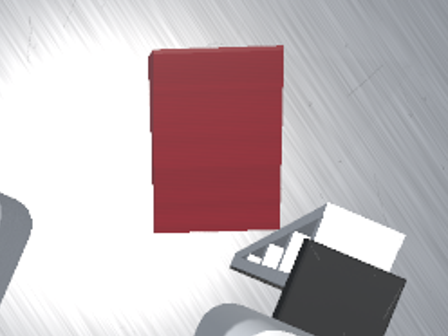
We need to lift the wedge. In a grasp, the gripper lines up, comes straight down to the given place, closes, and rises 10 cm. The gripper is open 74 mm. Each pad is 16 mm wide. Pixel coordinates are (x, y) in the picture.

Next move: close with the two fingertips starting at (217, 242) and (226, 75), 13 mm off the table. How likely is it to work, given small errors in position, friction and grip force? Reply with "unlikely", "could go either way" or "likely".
unlikely
